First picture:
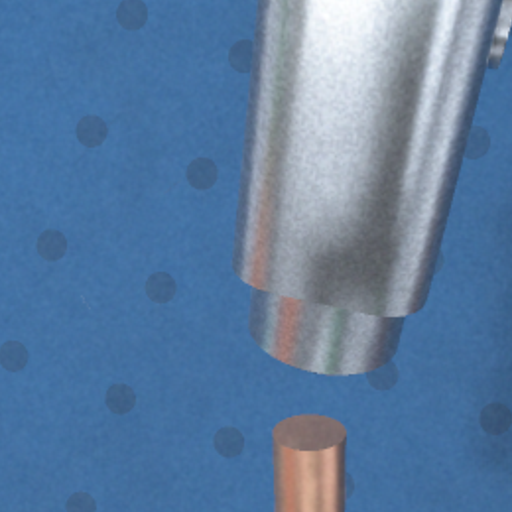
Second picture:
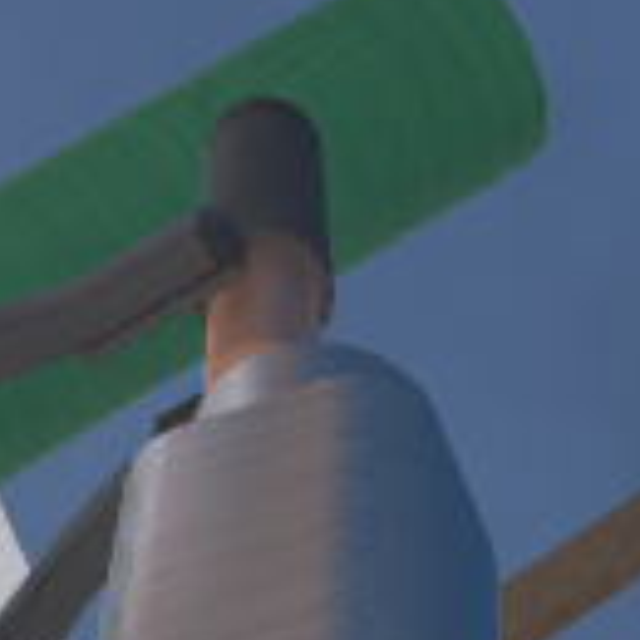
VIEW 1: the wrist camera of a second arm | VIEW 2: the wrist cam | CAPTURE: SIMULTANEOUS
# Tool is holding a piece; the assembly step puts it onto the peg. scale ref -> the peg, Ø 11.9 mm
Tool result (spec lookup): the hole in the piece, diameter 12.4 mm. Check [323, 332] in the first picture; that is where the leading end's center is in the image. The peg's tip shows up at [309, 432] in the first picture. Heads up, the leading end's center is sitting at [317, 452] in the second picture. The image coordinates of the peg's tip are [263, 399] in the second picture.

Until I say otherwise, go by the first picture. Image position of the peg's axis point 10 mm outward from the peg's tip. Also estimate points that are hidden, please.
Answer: [308, 376]
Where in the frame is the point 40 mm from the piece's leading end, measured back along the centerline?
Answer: [370, 70]
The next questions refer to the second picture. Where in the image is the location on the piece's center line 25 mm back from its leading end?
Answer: [307, 613]
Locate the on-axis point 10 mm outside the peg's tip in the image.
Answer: [263, 434]
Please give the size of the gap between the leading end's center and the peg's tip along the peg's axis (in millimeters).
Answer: 15.5 mm
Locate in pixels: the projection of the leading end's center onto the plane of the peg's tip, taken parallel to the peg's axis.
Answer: [313, 396]
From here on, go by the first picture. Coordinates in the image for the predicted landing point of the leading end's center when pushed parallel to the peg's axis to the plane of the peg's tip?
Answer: [323, 418]
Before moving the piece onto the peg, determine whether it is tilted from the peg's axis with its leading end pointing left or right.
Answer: Left
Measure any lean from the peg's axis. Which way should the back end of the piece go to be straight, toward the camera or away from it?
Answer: Away from the camera, by 9°.
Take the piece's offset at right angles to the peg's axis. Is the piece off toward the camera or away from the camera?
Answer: away from the camera
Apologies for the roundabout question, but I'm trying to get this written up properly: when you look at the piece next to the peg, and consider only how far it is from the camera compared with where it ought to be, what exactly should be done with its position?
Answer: Move it closer to the camera
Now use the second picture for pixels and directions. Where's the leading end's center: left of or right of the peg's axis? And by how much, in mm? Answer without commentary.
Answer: Right, 5.0 mm
